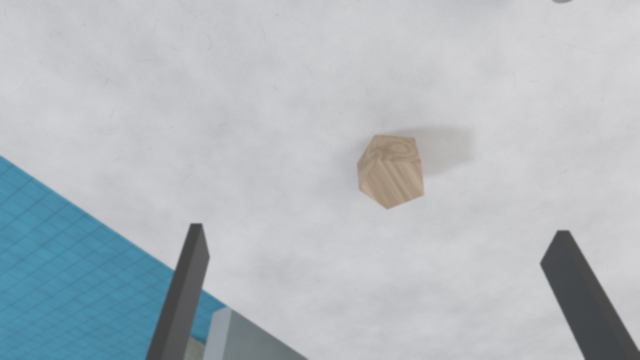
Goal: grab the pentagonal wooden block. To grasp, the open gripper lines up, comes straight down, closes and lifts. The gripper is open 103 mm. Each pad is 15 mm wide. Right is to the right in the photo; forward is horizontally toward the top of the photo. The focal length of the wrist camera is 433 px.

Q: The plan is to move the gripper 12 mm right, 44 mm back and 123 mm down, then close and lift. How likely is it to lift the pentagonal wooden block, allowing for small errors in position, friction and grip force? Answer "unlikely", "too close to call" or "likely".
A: too close to call

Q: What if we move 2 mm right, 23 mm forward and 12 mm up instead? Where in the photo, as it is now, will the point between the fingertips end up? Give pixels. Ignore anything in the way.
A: [397, 215]
